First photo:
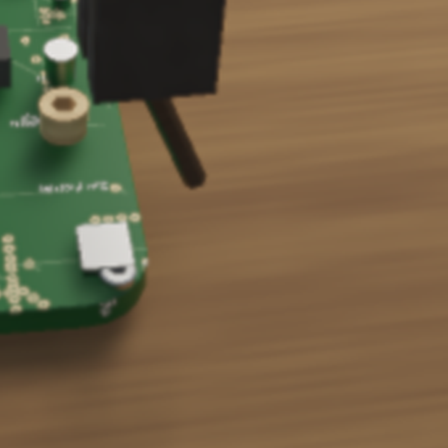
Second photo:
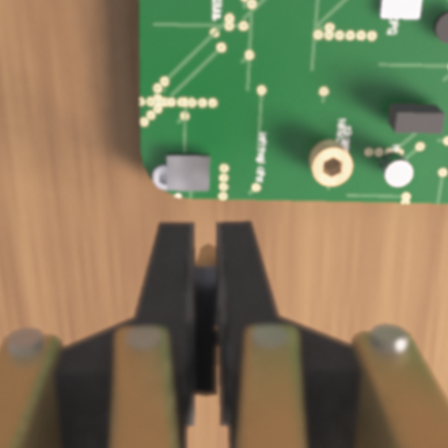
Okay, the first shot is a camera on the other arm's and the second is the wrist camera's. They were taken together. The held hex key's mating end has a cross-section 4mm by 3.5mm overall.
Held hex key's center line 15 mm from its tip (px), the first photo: (166, 119)
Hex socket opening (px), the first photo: (64, 104)
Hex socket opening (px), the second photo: (332, 167)
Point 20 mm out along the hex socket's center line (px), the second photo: (348, 203)
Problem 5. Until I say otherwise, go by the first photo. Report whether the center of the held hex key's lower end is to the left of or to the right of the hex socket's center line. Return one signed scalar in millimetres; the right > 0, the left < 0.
+22.3
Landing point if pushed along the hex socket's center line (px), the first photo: (194, 201)
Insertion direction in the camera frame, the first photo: [-0.01, 0.78, 0.62]
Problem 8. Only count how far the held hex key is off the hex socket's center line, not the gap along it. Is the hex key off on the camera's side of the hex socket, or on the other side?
the camera's side
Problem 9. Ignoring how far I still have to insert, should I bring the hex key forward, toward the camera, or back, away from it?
I should bring it back.
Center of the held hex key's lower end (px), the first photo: (195, 181)
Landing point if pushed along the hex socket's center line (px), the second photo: (208, 243)
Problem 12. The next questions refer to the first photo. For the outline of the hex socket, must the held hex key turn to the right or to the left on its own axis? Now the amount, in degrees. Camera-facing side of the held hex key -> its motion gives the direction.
Left, 2°
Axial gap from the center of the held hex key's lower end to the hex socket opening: 4.4 mm
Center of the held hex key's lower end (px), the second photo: (208, 252)
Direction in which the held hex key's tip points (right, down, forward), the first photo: [0.34, 0.69, 0.63]
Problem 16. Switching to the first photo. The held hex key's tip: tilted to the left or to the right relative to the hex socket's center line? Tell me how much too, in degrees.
Right, 21°
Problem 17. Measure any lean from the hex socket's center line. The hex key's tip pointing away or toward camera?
away
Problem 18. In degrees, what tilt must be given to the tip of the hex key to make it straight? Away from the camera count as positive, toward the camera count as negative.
-5°
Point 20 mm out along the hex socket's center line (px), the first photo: (65, 11)
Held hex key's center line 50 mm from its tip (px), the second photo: (205, 277)
